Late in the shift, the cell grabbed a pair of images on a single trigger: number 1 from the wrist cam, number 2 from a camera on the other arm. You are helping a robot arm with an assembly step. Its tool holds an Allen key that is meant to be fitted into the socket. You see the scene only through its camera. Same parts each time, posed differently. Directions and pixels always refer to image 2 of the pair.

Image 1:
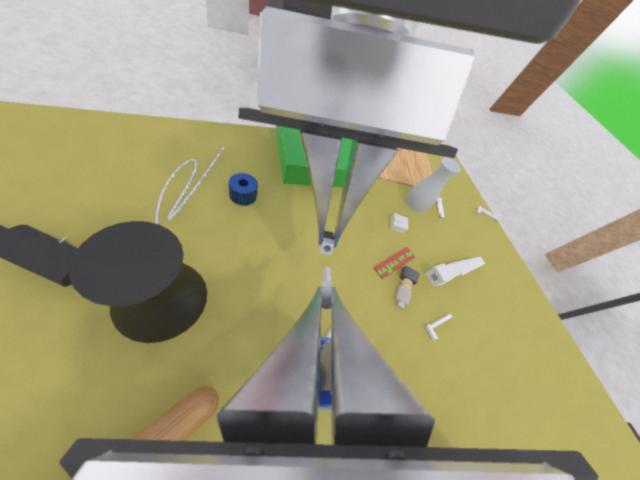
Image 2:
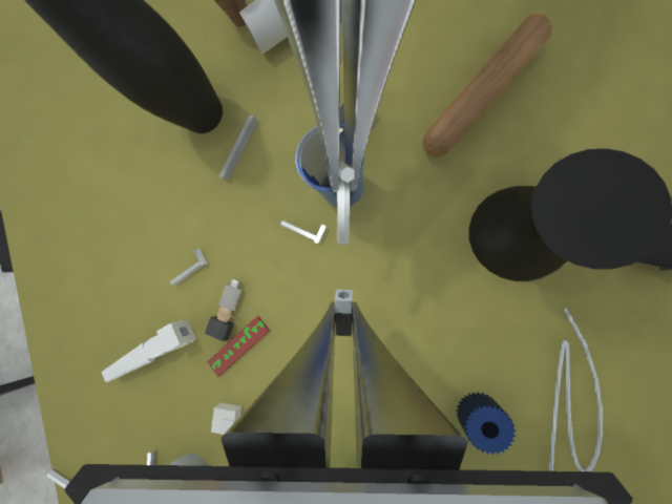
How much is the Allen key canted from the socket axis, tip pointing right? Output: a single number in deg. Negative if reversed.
0
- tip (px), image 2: [343, 242]
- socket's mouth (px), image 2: [343, 294]
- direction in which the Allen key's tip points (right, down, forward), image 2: [0.01, 0.88, 0.48]
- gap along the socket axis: 28.3 mm

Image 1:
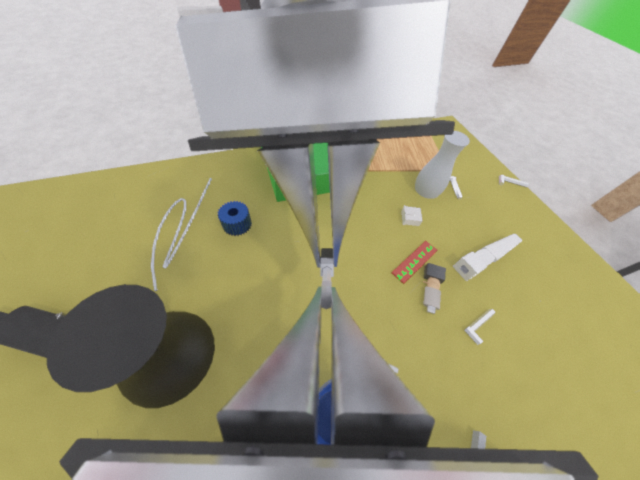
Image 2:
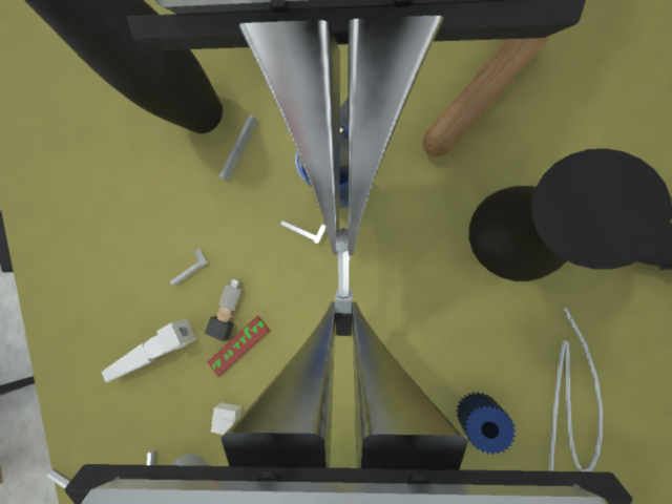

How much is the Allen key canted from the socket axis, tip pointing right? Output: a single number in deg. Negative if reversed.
0
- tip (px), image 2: [343, 294]
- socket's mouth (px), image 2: [343, 294]
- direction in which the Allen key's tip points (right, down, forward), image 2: [0.01, 0.87, 0.49]
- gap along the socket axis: 0.2 mm

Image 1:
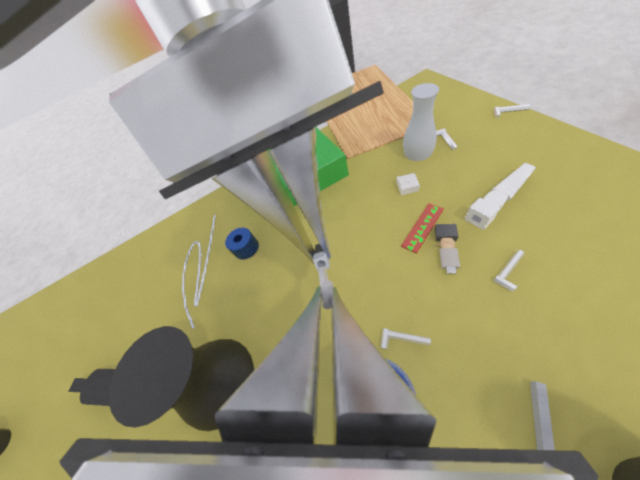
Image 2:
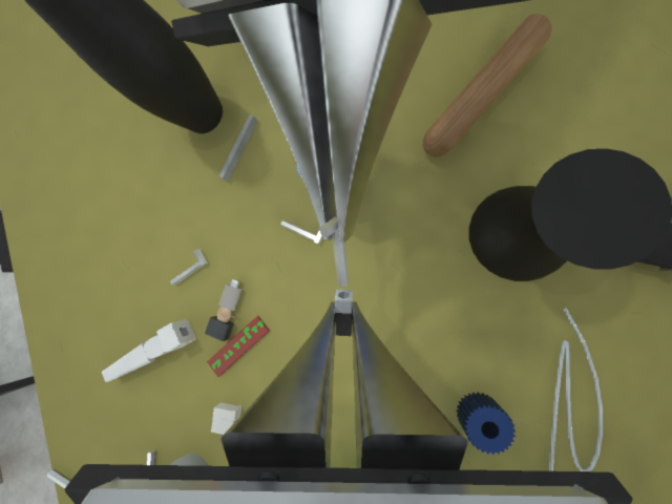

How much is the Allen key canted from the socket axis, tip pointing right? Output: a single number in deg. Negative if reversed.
6
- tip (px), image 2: [343, 284]
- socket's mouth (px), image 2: [343, 294]
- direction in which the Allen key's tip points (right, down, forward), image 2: [0.11, 0.89, 0.44]
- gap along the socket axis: 5.5 mm

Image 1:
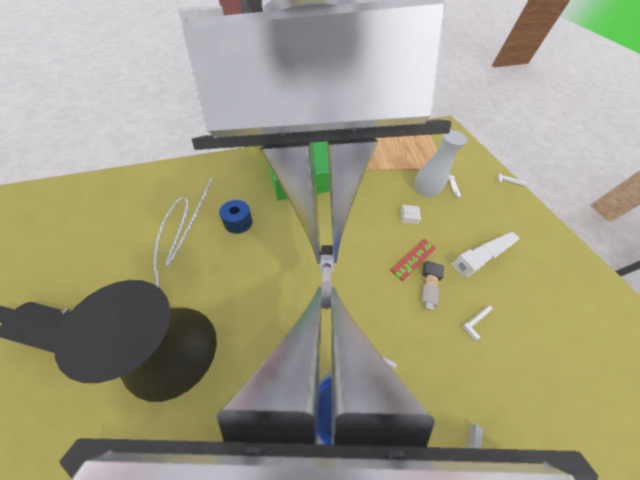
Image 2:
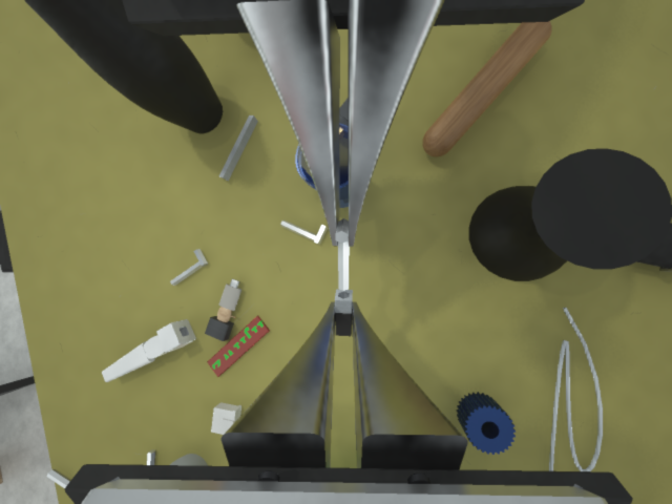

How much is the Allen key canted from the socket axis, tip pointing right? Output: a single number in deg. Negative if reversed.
0
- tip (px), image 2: [343, 287]
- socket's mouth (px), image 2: [343, 294]
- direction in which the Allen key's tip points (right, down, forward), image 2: [0.01, 0.88, 0.48]
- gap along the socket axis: 4.3 mm

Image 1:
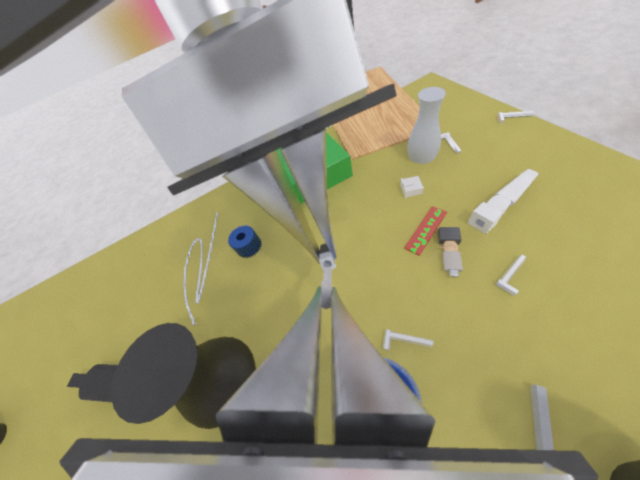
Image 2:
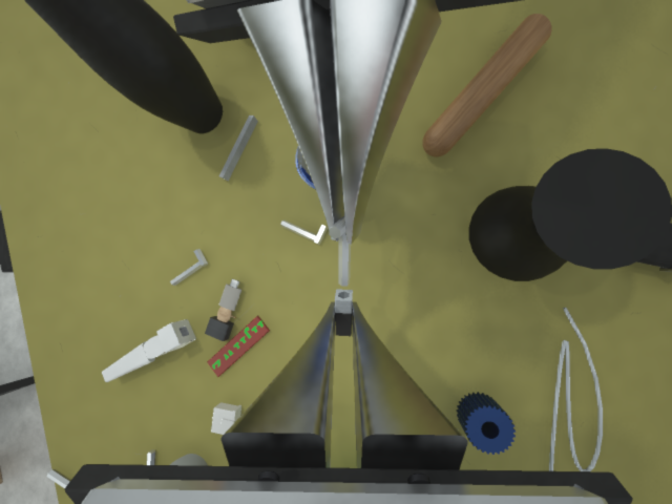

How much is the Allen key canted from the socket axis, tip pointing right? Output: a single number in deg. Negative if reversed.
-1
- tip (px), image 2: [344, 283]
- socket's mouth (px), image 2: [343, 294]
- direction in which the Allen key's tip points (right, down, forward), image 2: [-0.01, 0.87, 0.50]
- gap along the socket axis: 5.8 mm
